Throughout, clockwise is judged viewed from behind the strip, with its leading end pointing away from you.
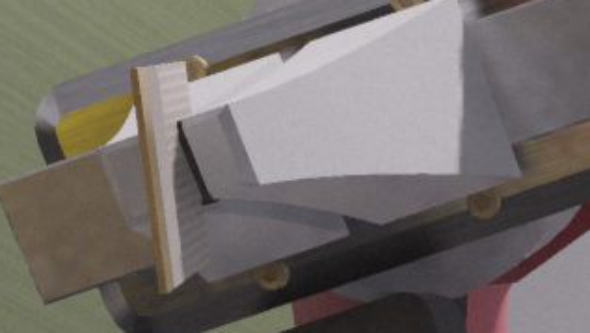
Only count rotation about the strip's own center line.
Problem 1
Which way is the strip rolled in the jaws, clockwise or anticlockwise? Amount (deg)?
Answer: anticlockwise, 16 deg
